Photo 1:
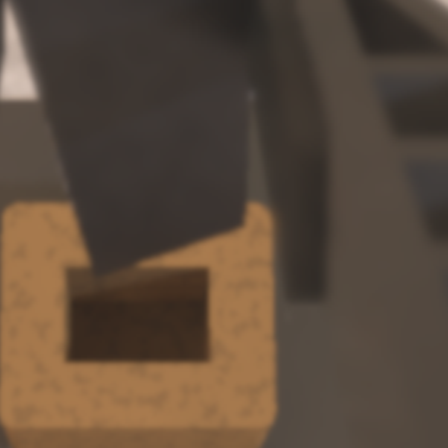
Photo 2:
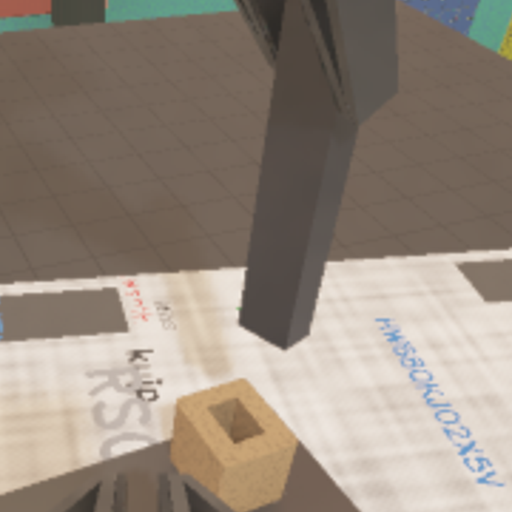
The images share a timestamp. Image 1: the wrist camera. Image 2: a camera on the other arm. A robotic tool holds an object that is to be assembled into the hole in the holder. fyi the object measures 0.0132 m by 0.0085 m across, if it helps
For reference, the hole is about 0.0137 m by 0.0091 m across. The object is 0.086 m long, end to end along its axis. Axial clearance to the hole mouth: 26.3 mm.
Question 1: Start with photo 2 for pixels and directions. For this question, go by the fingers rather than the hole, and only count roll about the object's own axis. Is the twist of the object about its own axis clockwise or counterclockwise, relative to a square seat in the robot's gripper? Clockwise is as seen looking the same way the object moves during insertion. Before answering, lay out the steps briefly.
Across its tip, its midline runs from (251, 320) to (294, 344)
Square in the fingers, that would run from (257, 318) to (288, 347)
So it's rolled about 19° counterclockwise
So: Counterclockwise
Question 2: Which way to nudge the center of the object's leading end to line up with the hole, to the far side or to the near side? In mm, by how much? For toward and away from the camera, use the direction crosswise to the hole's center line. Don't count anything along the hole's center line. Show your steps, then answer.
Tip at (272, 332), hole at (235, 419)
Gap along the axis ≈ 26.3 mm
Pushed straight in, it lands at (253, 418)
Its miss has a component of 4.8 px to the far side
Scale that way ≈ 2.81 px/mm
Offset = 4.8 / 2.81 = 1.7 mm
So: Near side, 1.7 mm
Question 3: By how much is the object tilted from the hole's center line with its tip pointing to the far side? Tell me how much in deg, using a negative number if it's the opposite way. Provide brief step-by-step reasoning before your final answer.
If it were straight, the object would be seen about 54° from end-on
It's seen about 56° from end-on
Its back end leans 56 - 54 = 2° to the far side, so its tip points to the near side
So: -2
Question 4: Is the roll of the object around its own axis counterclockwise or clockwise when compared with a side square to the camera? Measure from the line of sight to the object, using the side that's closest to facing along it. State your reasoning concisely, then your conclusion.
Across its tip, its midline runs from (251, 320) to (294, 344)
Square to the camera, that would run from (245, 328) to (300, 336)
So it's rolled about 32° clockwise
So: Clockwise
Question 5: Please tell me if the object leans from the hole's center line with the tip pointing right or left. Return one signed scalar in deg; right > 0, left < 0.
1
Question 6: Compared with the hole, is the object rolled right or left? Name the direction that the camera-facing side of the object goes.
Right
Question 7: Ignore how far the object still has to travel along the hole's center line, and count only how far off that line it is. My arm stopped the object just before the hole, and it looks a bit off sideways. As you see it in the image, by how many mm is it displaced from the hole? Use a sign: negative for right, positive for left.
-4.1 mm
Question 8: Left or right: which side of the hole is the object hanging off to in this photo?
right
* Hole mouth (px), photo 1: (137, 313)
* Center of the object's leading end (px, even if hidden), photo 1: (154, 206)
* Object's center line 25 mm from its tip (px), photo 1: (142, 127)
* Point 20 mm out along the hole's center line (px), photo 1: (138, 272)
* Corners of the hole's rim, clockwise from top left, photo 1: (64, 265), (209, 265), (210, 362), (63, 362)
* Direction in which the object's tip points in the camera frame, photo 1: [0.05, 0.34, 0.94]
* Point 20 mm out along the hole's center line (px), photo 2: (248, 356)
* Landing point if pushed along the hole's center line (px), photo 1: (150, 269)
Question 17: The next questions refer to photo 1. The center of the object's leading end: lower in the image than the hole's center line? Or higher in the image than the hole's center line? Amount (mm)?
Higher, 4.2 mm
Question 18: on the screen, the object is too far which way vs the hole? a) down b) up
b
